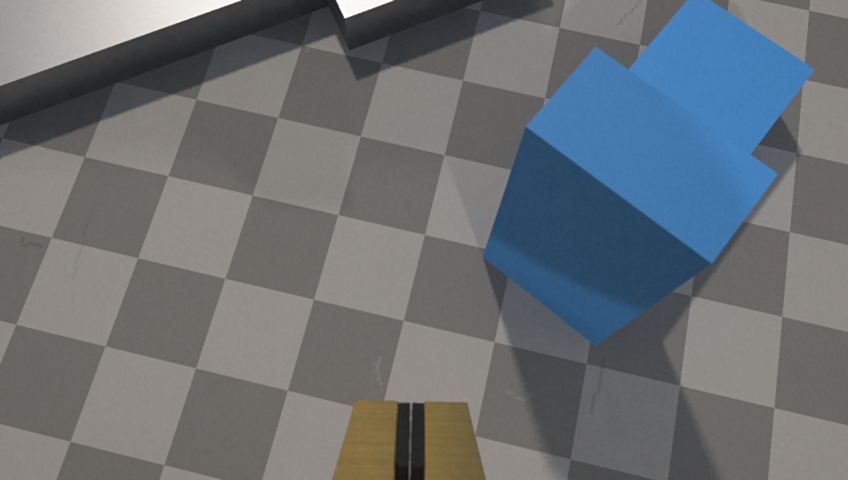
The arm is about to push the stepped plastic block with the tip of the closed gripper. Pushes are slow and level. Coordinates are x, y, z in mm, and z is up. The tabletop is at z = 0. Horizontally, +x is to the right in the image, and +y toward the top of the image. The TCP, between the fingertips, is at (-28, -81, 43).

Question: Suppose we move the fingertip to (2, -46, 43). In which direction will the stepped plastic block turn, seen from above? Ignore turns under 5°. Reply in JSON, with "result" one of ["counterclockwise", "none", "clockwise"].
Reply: {"result": "none"}
